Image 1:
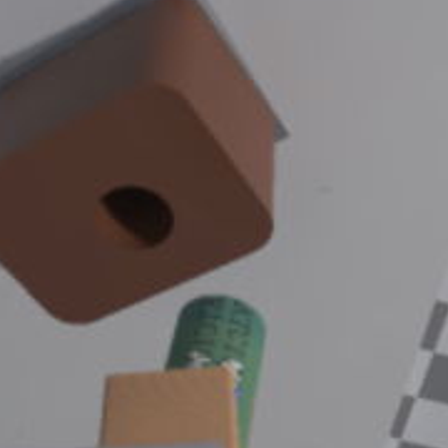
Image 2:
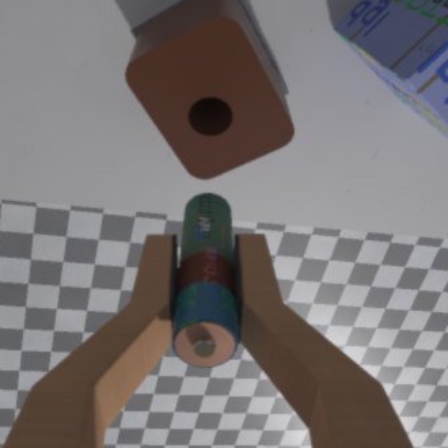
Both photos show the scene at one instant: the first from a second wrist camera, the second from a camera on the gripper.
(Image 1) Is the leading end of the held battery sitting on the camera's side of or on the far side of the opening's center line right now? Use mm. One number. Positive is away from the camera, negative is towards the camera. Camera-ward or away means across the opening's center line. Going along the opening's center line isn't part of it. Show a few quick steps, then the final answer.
Image 1: tip at (221, 325), opening at (134, 218)
Image 2: tip at (207, 212), opening at (210, 116)
Let g be the gap along the axis, d the offset away from image 1's camera, and s the offset to the right in image 1
s ≈ 17.6 mm
In image 1 it looks 13.9 mm out along the axis: 0.62 g + 0.78 d - 0.06 s = 13.9
In image 2 it looks -0.9 mm across the axis (right is positive): -0.98 d - 0.2 s = -0.9
Solving: g = 27.5 mm, d = -2.7 mm
Answer: -2.7
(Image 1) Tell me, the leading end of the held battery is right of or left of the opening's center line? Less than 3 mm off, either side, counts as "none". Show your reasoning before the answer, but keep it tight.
Tip at (221, 325), opening at (134, 218)
Gap along the axis ≈ 27.5 mm
Pushed straight in, it lands at (229, 220)
Its miss has a component of 95.1 px right
Scale that way ≈ 5.41 px/mm
Offset = 95.1 / 5.41 = 17.6 mm
Answer: Right
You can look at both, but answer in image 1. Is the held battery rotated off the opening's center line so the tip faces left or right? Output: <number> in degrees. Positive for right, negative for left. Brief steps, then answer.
Tip at (221, 325)
10 mm back along its center line: (211, 372)
If it were straight, that would be at (218, 372)
The difference has a component of 6.2 px left
At about 6.6 px/mm, that's 6.2 / 6.6 = 0.9 mm
Its tail end leans asin(0.9 / 10) = 5° that way, so its tip points right
Answer: +5
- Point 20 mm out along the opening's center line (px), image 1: (118, 290)
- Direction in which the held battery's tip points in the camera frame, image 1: [0.19, -0.60, 0.78]
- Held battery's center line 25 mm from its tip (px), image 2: (206, 267)
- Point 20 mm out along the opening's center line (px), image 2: (210, 149)
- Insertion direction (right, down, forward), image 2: [0.01, -0.50, 0.87]
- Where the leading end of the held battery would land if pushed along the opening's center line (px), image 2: (208, 161)
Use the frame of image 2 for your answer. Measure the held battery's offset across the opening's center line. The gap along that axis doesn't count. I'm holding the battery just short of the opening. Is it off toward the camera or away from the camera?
It's off away from the camera.
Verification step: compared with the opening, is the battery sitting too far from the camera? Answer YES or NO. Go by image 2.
YES
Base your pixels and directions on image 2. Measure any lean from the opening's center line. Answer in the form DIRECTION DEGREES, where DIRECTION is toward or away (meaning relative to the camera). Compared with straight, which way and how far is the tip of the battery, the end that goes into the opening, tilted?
away 6
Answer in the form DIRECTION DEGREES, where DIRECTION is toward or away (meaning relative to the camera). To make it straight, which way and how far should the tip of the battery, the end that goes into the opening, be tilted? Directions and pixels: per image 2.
toward 6
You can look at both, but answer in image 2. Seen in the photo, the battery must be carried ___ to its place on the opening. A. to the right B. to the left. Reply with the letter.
A
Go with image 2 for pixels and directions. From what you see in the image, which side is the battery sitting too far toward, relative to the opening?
The left
